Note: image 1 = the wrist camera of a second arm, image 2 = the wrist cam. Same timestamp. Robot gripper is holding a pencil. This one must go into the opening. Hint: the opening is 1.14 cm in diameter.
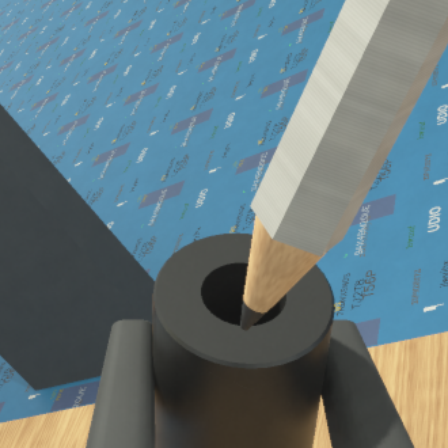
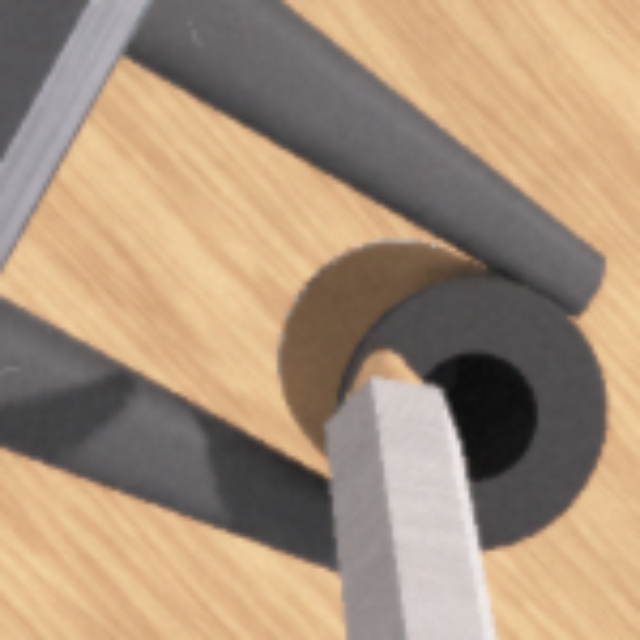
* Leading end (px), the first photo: (244, 327)
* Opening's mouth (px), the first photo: (243, 293)
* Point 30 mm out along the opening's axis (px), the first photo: (258, 109)
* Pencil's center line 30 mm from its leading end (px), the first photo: (347, 121)
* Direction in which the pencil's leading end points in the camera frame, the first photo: [-0.30, 0.83, 0.47]
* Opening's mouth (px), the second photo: (473, 417)
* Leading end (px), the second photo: (379, 348)
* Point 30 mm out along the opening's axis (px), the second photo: (547, 473)
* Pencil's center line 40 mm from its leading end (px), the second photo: (414, 584)
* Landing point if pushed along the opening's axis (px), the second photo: (368, 339)
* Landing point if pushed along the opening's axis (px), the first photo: (241, 362)
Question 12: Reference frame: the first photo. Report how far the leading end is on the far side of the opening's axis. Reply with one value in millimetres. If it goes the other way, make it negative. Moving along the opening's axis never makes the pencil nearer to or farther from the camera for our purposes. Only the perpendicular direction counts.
-11.5
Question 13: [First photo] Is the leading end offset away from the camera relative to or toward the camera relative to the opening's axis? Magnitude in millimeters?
Toward, 11.5 mm
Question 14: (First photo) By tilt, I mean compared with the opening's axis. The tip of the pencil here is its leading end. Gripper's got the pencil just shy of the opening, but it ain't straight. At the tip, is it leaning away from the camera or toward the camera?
Toward
